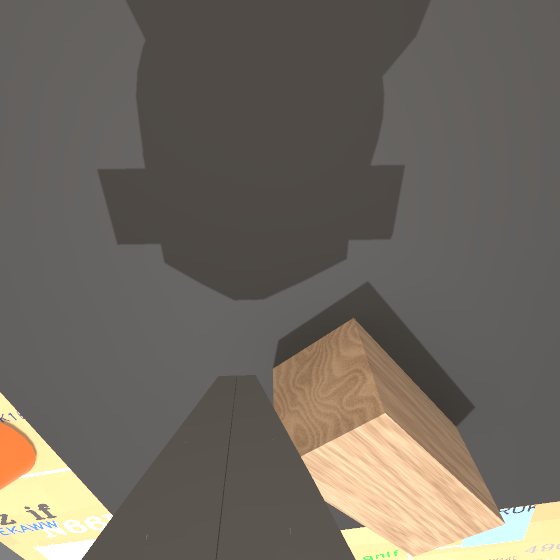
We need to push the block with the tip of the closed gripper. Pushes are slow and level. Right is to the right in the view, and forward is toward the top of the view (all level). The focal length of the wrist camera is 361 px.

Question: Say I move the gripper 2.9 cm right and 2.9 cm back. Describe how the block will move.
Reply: It slides along with almost no turn.

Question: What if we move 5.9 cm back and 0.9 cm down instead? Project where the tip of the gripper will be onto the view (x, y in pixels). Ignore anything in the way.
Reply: [249, 473]
